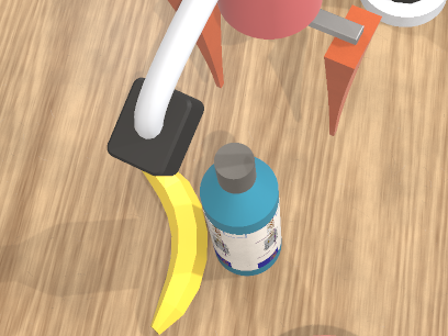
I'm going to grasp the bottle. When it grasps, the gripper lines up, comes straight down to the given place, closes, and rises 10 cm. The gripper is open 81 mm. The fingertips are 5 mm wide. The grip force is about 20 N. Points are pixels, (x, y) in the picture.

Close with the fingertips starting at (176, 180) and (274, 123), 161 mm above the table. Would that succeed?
No.
